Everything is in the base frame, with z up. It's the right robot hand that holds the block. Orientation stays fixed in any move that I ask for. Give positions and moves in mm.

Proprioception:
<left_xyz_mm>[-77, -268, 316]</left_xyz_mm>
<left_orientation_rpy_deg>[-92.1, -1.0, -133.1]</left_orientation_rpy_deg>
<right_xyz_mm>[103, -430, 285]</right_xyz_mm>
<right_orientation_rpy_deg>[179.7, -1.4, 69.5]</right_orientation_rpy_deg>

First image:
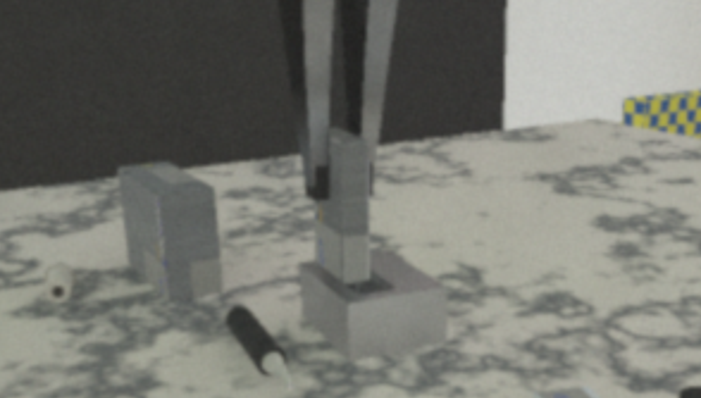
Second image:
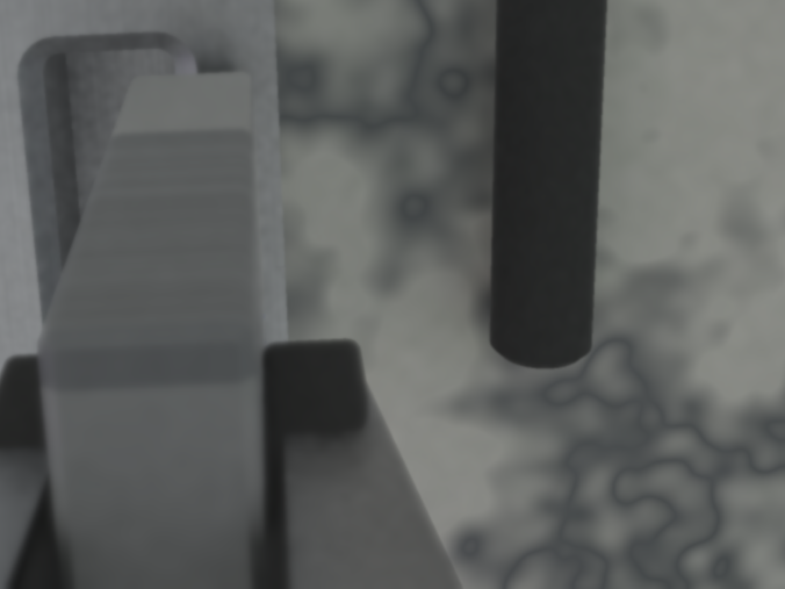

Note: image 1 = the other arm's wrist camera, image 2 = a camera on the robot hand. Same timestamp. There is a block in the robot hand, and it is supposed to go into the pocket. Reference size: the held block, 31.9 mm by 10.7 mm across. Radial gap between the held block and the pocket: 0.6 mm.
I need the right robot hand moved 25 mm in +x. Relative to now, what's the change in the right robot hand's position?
[25, 0, 0]
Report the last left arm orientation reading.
[-92.1, -1.0, -133.1]
